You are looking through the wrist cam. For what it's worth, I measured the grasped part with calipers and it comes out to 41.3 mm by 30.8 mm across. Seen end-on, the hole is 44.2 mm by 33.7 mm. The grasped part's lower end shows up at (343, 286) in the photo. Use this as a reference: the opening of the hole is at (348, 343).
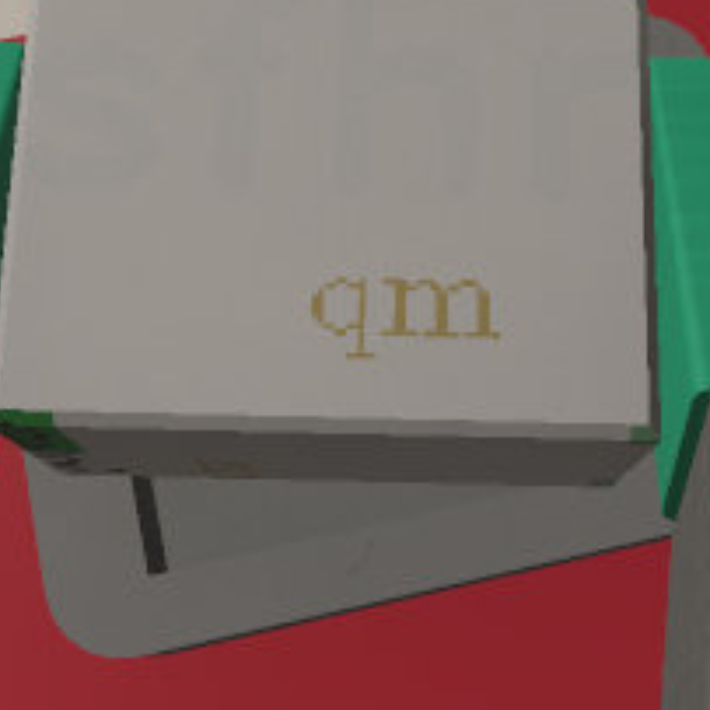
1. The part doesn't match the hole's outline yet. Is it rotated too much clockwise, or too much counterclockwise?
It's rotated too much clockwise.
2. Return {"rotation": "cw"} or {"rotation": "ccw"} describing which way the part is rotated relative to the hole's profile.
{"rotation": "cw"}
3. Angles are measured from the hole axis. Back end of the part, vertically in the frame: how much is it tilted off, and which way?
2°, up
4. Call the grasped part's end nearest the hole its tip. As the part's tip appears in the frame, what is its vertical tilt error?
Tip tilted down
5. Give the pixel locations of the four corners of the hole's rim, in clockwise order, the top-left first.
(86, 224), (532, 129), (622, 468), (148, 576)
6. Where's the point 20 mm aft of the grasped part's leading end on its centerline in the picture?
(333, 209)
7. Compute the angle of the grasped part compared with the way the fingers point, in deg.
65°
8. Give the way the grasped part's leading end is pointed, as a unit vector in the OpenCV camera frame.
[0.01, 0.30, 0.95]
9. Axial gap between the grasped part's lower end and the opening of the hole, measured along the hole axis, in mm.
Can't tell exactly when looking along the axis: roughly 18 to 33 mm. A look from the side would settle it.
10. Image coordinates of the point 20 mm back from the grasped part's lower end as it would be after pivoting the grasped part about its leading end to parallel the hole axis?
(335, 217)
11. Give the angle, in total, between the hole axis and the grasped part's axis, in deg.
2°
